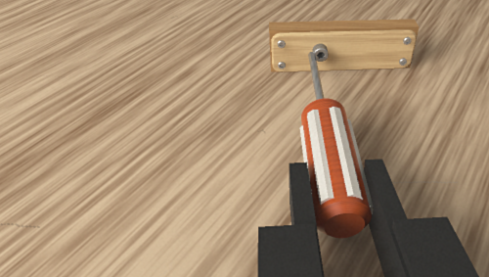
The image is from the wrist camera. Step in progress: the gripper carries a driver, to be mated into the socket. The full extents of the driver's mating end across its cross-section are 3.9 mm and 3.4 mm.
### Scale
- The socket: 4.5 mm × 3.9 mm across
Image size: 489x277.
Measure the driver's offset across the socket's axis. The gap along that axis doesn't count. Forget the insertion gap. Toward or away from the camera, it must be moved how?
Away from the camera
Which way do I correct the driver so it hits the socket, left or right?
right
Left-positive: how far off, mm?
4.9 mm
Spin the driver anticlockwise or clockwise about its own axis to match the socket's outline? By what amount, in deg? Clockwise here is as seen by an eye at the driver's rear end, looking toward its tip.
Hard to tell from this view: probably between 14.0° clockwise and 24.0° anticlockwise. A closer look or another angle would help.
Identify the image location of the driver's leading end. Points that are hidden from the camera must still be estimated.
(311, 54)
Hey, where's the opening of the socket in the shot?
(320, 55)
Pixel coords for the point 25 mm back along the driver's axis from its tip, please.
(316, 80)
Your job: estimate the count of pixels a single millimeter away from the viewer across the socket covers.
1.6
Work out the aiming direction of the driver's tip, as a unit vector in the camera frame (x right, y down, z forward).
[-0.08, -0.70, 0.71]
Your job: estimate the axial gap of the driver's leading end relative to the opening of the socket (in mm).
2.6
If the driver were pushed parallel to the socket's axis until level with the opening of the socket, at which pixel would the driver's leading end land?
(311, 51)
